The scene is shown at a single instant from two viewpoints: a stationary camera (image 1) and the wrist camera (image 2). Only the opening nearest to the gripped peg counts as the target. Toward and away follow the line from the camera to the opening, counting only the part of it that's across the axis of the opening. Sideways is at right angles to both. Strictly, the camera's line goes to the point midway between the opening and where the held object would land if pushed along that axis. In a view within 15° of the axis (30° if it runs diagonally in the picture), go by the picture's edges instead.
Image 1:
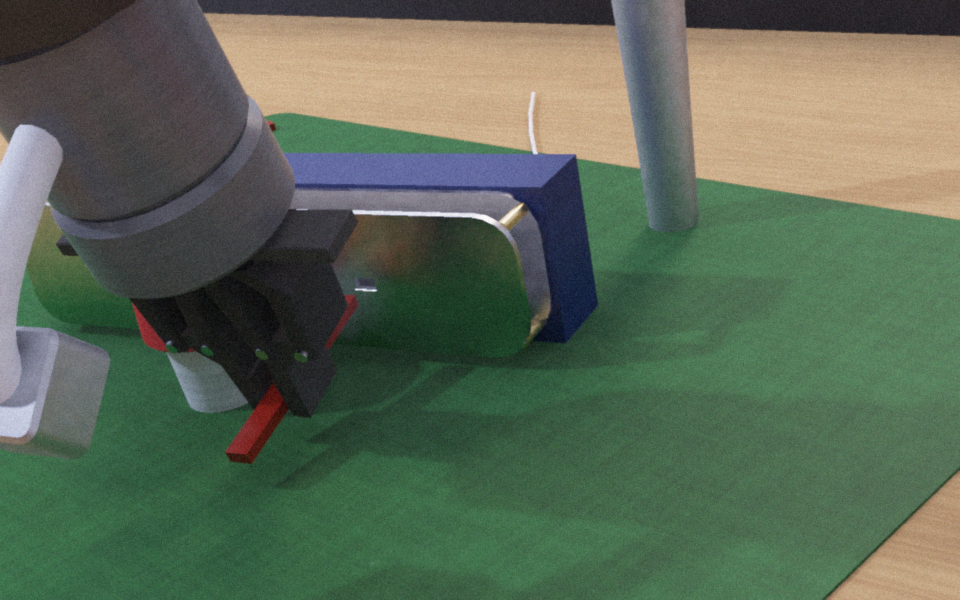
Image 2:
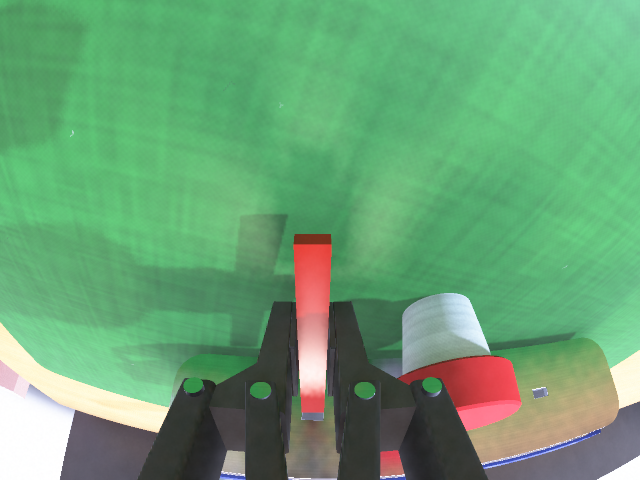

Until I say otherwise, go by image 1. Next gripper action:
Tilt the gripped peg's tail end 11.4° up in the image and 8.1° closer to the camera, pivoting on its tip. Then slide it straight in.
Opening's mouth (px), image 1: [364, 284]
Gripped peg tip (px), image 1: [346, 299]
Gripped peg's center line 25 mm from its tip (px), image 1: [315, 345]
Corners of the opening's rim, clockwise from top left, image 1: [353, 277], [373, 278], [376, 290], [355, 289]
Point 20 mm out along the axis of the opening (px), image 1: [336, 308]
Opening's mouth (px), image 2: [312, 414]
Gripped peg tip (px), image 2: [312, 407]
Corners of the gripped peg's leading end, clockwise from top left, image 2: [301, 402], [323, 402], [323, 412], [301, 412]
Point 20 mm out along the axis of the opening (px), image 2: [312, 402]
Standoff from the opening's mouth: 13 mm
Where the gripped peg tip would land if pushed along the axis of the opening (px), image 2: [312, 414]
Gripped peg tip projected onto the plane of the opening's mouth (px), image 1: [364, 284]
